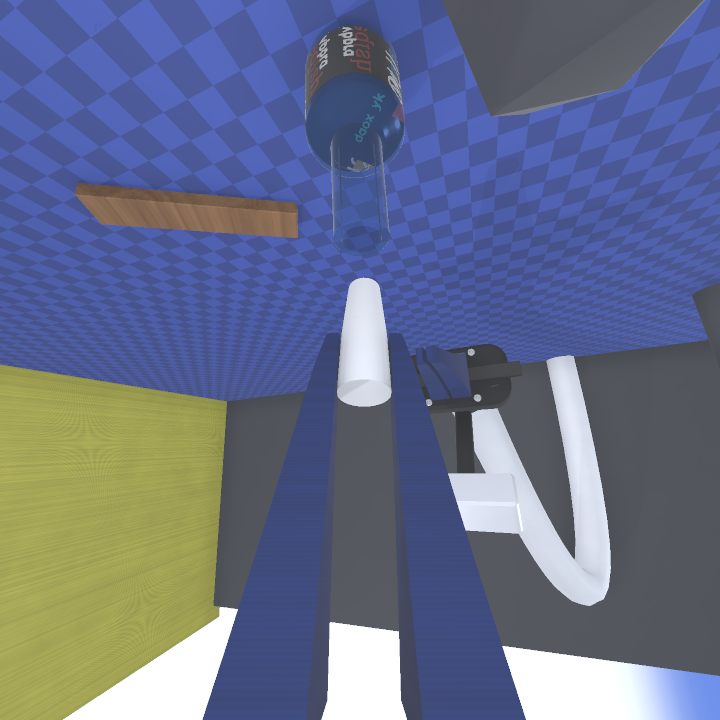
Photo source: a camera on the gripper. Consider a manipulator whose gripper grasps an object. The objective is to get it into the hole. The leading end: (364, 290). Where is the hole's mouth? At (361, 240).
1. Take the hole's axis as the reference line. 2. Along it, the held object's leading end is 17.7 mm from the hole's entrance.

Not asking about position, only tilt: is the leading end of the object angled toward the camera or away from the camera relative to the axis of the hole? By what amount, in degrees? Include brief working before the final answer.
If it were straight, the object would be seen about 61° from end-on
It's seen about 42° from end-on
Its tail end leans 61 - 42 = 19° toward the camera, so its leading end points away from the camera
So: 19° away
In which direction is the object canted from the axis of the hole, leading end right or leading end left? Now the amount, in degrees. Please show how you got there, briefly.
Leading end at (364, 290)
30 mm back along its center line: (364, 365)
If it were straight, that would be at (369, 379)
The difference has a component of 4.2 px left
At about 3.5 px/mm, that's 4.2 / 3.5 = 1.2 mm
Its tail end leans asin(1.2 / 30) = 2° that way, so its leading end points right
So: 2° right
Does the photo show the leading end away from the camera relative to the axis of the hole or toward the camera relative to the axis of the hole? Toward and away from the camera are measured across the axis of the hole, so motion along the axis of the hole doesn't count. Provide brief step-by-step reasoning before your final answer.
Leading end at (364, 290), hole at (361, 240)
Gap along the axis ≈ 17.7 mm
Pushed straight in, it lands at (361, 243)
Its miss has a component of 3.7 px away from the camera
Scale that way ≈ 1.89 px/mm
Offset = 3.7 / 1.89 = 2.0 mm
So: away
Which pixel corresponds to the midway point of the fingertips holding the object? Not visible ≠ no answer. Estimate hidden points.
(364, 339)
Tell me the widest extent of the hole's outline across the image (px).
40
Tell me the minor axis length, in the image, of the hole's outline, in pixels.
26
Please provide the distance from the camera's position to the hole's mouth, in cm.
11.2 cm
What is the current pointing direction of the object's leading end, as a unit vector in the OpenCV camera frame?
[0.00, -0.81, 0.58]
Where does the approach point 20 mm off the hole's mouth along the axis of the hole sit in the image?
(364, 293)
